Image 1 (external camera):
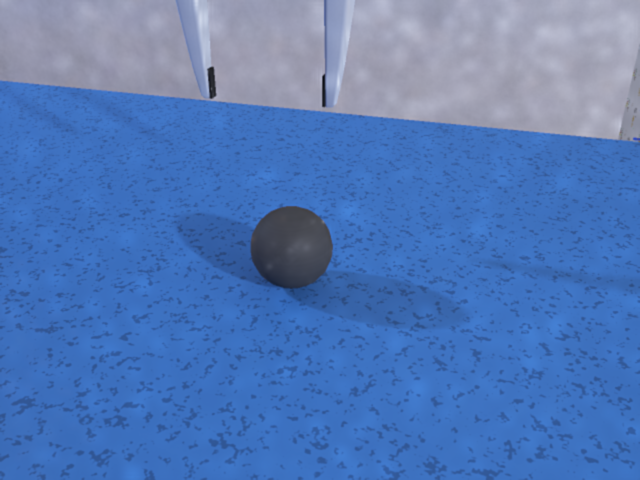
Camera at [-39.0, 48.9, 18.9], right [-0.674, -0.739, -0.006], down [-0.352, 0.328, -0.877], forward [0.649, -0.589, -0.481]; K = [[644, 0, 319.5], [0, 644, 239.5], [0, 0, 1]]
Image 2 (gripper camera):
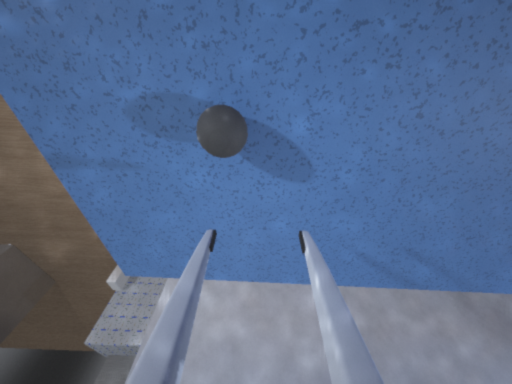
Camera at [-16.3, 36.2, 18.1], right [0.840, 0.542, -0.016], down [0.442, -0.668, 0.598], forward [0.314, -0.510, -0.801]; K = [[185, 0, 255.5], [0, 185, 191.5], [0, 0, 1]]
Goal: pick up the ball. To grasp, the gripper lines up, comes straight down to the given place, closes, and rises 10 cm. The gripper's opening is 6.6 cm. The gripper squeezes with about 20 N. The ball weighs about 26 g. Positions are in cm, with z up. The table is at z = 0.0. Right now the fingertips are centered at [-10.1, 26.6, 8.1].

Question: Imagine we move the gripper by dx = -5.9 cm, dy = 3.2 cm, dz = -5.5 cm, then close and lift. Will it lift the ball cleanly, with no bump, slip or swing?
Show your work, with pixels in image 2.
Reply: Open fingertips: [182, 135] and [259, 136]
Their height above the table: 2.6 cm
Way in: clear.
The fingers overlap it by 1.8 cm from their tips.
Width at the pads: 4.1 cm
Once gripped, the pads press on it about 10° from head-on.
Weight: about 26 g
Center of mass: [222, 132], 0.2 cm horizontally from the middle of where it's gripped
The pads can hold that.
Answer: Yes
